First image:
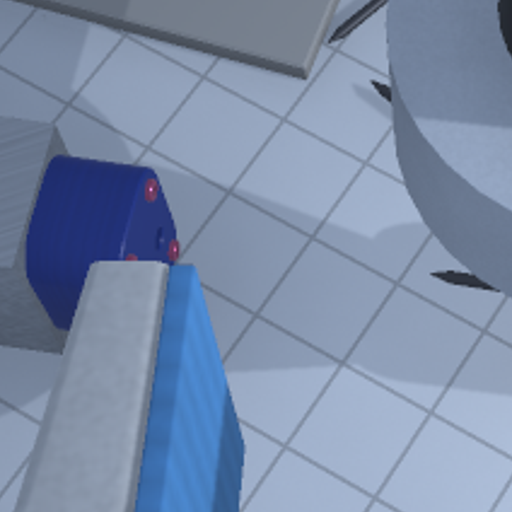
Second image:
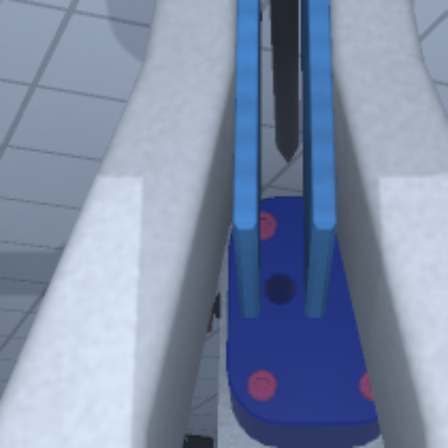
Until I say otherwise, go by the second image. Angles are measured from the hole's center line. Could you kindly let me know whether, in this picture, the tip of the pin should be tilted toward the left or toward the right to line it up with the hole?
The tip should be tilted toward the left.
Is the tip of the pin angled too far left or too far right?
Too far right
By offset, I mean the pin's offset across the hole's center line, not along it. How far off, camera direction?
3 mm too close to the camera.
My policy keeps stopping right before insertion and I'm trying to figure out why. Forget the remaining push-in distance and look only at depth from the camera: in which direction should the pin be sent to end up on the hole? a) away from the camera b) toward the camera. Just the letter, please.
a
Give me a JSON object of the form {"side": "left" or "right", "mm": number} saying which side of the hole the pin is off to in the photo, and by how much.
{"side": "right", "mm": 1}
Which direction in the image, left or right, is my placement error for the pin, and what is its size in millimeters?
Right, 1 mm
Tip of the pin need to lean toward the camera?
No
